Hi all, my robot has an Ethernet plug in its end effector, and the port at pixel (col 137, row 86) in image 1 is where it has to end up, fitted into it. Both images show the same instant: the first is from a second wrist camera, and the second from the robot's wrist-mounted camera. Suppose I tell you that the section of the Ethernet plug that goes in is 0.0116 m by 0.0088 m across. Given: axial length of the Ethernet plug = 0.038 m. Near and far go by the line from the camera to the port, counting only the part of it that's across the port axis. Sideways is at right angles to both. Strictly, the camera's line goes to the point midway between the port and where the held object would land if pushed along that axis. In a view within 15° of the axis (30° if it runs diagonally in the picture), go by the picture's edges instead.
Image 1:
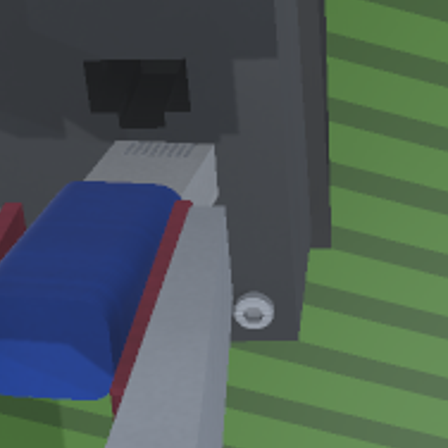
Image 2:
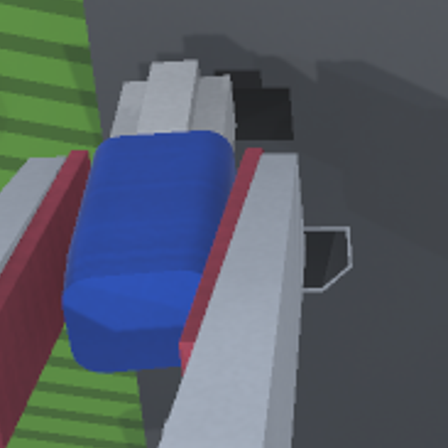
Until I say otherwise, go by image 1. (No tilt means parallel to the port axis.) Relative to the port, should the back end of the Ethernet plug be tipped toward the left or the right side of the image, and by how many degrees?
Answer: Toward the right side, 9 degrees

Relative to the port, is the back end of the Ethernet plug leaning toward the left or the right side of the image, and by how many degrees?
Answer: Toward the left side, 9 degrees

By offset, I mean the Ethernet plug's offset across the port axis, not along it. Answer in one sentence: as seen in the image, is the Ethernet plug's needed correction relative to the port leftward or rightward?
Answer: Its needed correction is leftward.

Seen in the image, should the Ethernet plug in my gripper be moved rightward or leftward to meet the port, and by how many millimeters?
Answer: Leftward, 7 mm

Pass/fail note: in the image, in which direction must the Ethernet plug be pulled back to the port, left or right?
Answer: Left

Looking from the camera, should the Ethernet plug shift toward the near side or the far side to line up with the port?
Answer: Near side

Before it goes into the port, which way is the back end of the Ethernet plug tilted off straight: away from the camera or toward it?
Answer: The back end is tilted 2° toward the camera.

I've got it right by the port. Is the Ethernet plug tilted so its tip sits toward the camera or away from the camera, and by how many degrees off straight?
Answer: Tip away from the camera, 2°
